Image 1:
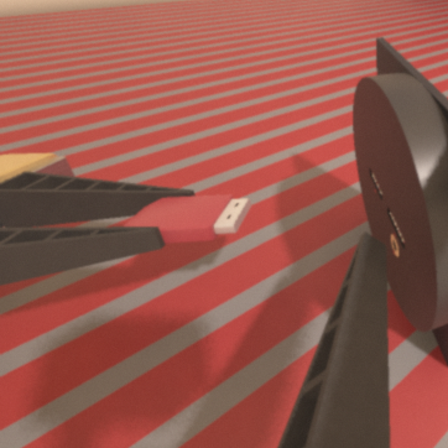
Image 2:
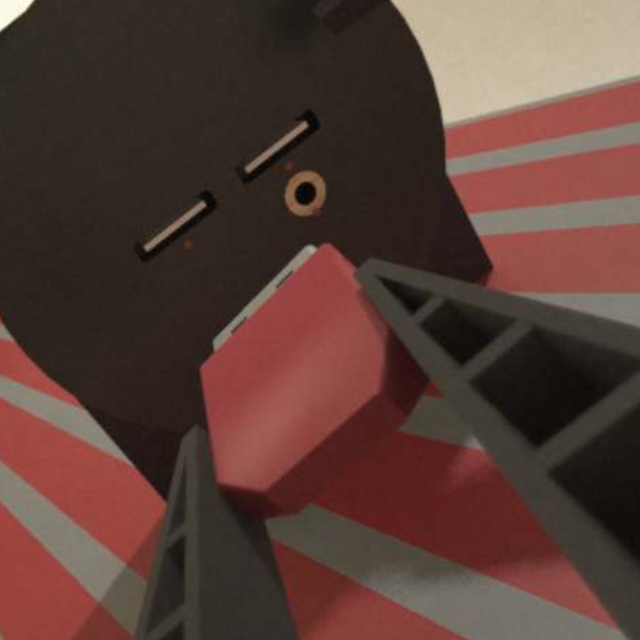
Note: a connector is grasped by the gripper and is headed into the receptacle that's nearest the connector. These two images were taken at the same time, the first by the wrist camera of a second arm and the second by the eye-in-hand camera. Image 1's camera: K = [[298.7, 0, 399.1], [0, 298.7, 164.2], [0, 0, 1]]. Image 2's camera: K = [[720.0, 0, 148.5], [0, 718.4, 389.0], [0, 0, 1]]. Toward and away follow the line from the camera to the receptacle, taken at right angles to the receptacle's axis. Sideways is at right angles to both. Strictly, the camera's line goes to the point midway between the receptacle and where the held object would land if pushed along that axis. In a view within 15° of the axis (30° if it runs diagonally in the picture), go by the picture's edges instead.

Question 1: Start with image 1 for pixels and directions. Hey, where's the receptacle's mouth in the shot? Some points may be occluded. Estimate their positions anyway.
(375, 183)

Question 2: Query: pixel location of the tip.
(243, 214)

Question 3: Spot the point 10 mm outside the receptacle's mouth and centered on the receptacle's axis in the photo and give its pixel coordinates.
(358, 186)

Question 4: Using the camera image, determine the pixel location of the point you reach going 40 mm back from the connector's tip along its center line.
(157, 219)

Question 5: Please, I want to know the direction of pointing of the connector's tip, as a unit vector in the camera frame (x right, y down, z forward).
[0.99, -0.04, 0.13]

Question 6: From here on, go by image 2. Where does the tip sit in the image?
(269, 303)

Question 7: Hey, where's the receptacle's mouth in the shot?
(175, 226)

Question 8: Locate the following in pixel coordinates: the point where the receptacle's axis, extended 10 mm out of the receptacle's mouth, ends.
(185, 231)

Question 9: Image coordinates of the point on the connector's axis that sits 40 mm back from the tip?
(316, 416)

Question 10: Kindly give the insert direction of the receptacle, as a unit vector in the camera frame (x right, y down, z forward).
[-0.20, -0.33, 0.92]

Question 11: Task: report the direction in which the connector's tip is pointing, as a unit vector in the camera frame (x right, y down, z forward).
[0.00, -0.46, 0.89]

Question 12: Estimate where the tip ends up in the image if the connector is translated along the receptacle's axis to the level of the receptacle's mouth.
(175, 244)

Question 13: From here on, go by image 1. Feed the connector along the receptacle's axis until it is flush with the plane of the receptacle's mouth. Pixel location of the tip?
(374, 184)

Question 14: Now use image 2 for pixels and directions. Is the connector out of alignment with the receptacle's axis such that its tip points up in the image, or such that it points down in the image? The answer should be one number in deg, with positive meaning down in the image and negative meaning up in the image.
-12

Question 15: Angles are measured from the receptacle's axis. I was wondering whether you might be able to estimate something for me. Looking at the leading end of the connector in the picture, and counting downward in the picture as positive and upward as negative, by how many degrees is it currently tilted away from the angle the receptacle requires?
-12°

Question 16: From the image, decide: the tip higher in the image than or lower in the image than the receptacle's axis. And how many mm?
lower, 4 mm

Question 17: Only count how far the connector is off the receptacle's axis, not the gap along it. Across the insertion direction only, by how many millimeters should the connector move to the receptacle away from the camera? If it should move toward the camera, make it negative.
-2 mm

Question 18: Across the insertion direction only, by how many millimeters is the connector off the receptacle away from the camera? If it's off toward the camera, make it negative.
+2 mm

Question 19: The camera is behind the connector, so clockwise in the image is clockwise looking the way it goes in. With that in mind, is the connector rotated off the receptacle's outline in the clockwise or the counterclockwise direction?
It's rotated off in the counterclockwise direction.

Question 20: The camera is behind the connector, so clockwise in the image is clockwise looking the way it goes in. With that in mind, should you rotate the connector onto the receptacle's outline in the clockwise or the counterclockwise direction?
Rotate it in the clockwise direction.

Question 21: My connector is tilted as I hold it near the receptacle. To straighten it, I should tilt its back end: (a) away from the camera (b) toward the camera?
a

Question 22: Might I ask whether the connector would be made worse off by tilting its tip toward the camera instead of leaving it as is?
No
